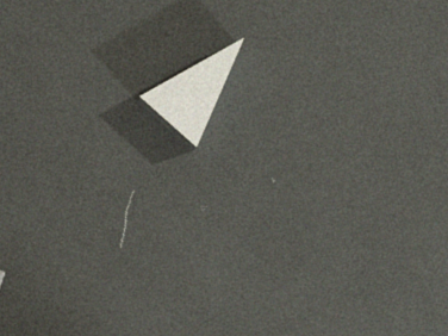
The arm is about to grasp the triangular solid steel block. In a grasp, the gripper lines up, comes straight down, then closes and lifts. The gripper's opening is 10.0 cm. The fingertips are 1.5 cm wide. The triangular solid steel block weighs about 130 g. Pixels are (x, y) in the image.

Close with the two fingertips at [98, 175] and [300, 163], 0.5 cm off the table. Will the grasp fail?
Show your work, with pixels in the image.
Way in: clear.
Between the pads: nothing. They close 0.2 cm to the side of it.
Answer: Yes
